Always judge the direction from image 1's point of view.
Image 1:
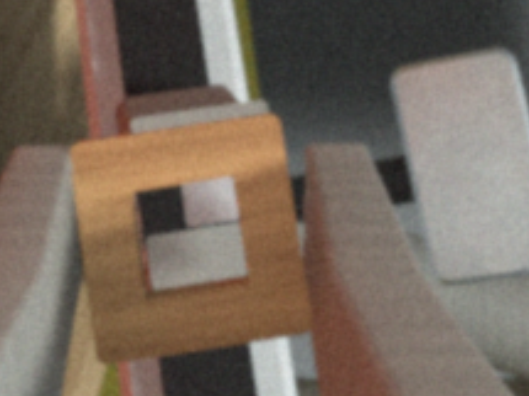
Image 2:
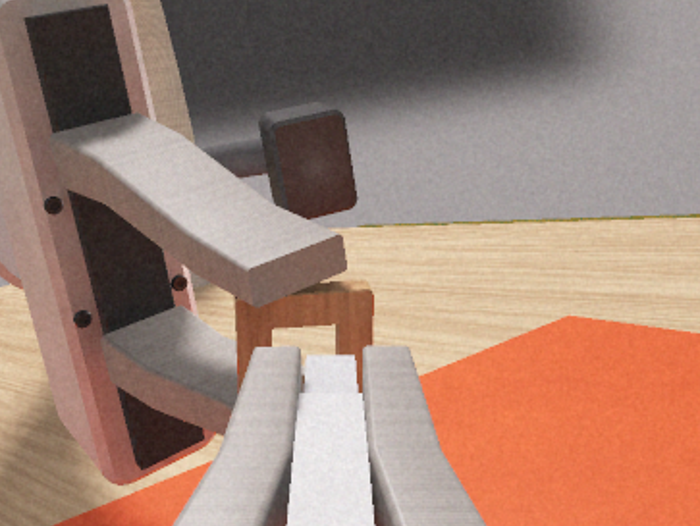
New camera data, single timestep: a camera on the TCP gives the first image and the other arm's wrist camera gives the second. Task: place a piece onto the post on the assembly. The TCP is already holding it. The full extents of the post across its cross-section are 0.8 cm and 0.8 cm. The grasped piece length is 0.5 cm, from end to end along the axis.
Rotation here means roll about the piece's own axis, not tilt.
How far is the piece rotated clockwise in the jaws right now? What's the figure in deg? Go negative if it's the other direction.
-8
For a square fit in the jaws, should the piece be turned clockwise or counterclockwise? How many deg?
clockwise, 8°
